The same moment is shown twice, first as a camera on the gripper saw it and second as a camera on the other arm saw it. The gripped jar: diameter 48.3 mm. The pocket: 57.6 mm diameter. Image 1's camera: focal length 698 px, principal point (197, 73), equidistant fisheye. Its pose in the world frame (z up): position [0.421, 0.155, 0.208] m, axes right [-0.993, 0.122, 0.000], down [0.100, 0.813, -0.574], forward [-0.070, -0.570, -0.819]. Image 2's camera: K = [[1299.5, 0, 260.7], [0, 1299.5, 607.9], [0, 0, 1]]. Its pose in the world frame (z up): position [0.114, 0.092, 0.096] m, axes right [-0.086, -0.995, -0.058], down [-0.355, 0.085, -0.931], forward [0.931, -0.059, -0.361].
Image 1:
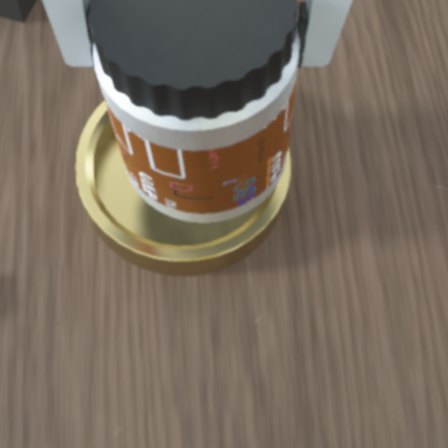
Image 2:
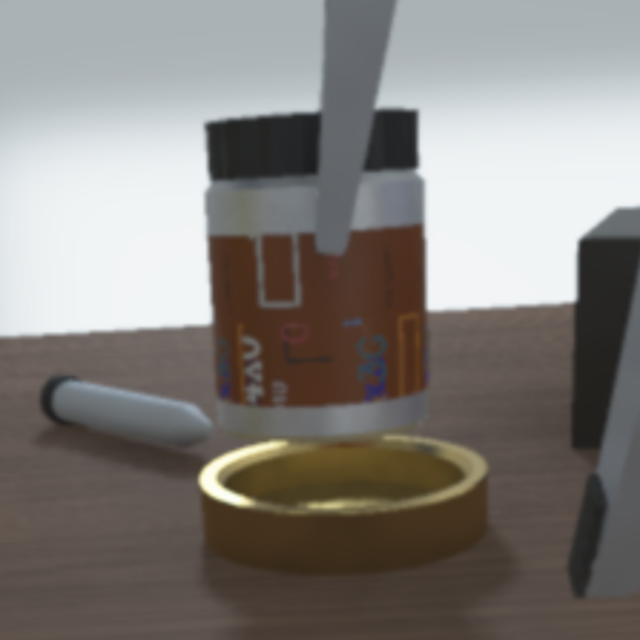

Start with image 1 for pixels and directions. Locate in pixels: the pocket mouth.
(182, 157)
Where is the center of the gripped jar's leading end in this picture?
(205, 149)
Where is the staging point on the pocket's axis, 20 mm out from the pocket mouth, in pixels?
(181, 124)
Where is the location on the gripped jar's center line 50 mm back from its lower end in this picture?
(196, 46)
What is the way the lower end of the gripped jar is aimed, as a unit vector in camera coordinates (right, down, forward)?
[0.05, 0.57, 0.82]
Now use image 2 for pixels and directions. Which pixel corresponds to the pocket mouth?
(342, 469)
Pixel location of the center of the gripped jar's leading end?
(323, 425)
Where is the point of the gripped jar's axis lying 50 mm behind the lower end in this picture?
(314, 197)
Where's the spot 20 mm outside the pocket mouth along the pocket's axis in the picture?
(339, 386)
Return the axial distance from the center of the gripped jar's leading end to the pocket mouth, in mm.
12.7 mm
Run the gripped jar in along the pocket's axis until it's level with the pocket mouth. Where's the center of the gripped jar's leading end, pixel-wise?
(325, 478)
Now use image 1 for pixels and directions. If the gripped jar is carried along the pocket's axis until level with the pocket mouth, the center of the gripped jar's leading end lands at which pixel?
(205, 169)
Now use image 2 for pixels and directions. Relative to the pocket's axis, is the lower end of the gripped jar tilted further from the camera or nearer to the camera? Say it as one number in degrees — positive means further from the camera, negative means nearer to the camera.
-3.1
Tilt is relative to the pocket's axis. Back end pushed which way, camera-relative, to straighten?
Toward the camera.
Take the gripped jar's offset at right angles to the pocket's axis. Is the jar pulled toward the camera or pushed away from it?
pulled
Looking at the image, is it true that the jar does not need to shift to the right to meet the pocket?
No
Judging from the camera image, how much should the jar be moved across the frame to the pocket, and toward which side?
4.1 mm toward the right
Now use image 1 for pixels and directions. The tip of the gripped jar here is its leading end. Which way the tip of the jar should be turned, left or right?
It should be turned to the left.
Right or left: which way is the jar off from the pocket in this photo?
It's off to the right.
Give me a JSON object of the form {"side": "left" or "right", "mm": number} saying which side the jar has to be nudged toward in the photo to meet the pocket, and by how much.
{"side": "left", "mm": 6.9}
